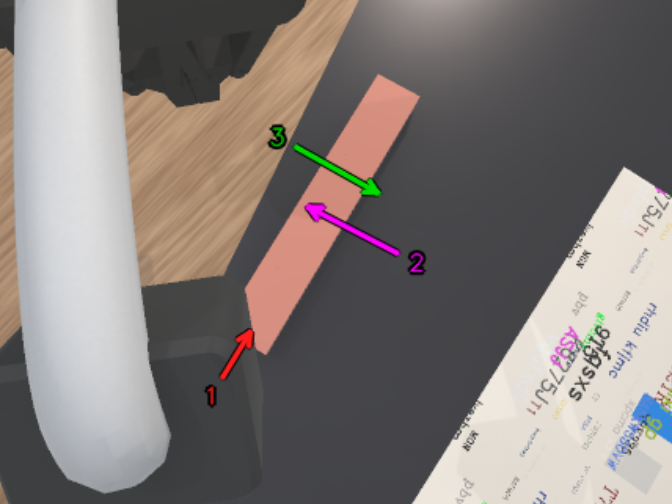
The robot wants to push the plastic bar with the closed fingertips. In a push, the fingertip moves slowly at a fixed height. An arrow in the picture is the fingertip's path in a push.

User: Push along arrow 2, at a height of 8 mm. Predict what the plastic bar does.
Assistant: It slides, and turns clockwise by about 25° (seen from above).
